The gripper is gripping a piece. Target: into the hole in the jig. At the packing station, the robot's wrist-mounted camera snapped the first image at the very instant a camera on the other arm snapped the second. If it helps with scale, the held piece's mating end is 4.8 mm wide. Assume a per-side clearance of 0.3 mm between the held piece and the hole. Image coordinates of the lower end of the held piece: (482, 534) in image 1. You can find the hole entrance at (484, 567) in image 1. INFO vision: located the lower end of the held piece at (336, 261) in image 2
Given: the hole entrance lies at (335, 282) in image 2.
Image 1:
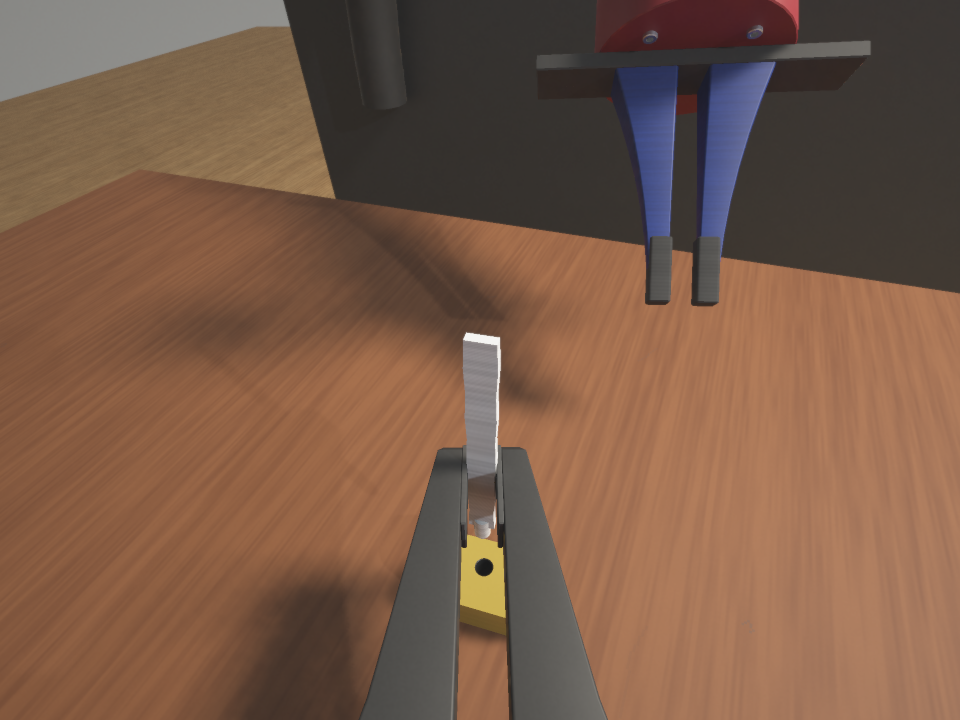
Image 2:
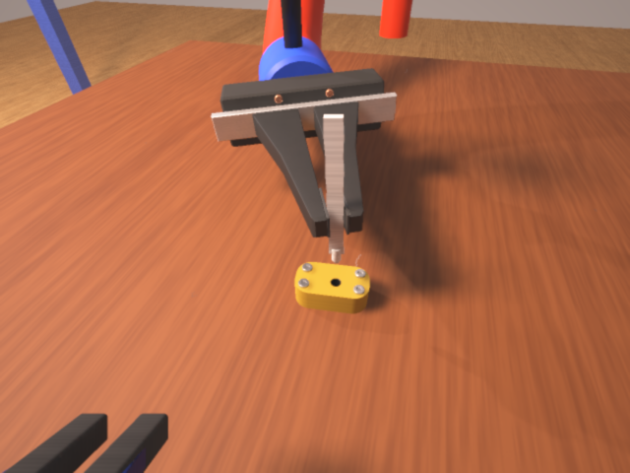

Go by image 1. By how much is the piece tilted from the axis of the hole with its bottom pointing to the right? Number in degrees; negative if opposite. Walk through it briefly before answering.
Bottom at (482, 534)
50 mm back along its center line: (481, 424)
If it were straight, that would be at (470, 424)
The difference has a component of 11.8 px to the right
At about 4.34 px/mm, that's 11.8 / 4.34 = 2.7 mm
Its top leans asin(2.7 / 50) = 3° that way, so its bottom points to the left
=> -3
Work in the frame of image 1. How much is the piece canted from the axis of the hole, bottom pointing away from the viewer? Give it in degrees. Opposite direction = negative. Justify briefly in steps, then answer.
Bottom at (482, 534)
50 mm back along its center line: (481, 424)
If it were straight, that would be at (470, 424)
The difference has a component of 1.5 px toward the viewer
At about 3.32 px/mm, that's 1.5 / 3.32 = 0.5 mm
Its top leans asin(0.5 / 50) = 1° that way, so its bottom points away from the viewer
=> 1
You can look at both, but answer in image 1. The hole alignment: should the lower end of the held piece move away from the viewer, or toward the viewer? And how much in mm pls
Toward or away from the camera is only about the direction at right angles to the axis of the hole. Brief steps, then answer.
Image 1: bottom at (482, 534), hole at (484, 567)
Image 2: bottom at (336, 261), hole at (335, 282)
Let g be the gap along the axis, d the offset away from image 1's camera, and s the offset to the right in image 1
s ≈ 0.6 mm
In image 1 it looks 8.9 mm out along the axis: 0.43 g + 0.9 d = 8.9
In image 2 it looks 10.6 mm out along the axis: 0.63 g - 0.73 d - 0.26 s = 10.6
Solving: g = 18.4 mm, d = 1.1 mm
=> 1.1 mm toward
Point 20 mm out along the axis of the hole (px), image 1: (480, 535)
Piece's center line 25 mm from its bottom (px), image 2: (335, 224)
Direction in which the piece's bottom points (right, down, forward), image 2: [0.06, 0.72, 0.69]
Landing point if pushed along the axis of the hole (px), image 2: (335, 284)
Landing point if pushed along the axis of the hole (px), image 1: (485, 563)
